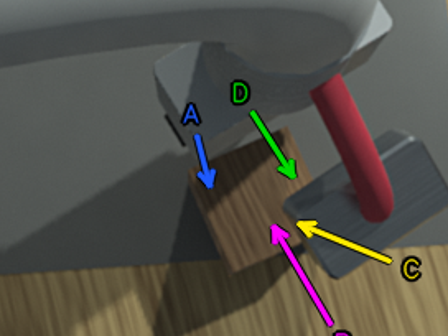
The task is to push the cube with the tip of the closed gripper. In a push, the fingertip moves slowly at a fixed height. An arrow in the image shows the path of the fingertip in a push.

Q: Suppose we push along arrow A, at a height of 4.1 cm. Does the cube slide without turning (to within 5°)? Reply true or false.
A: false
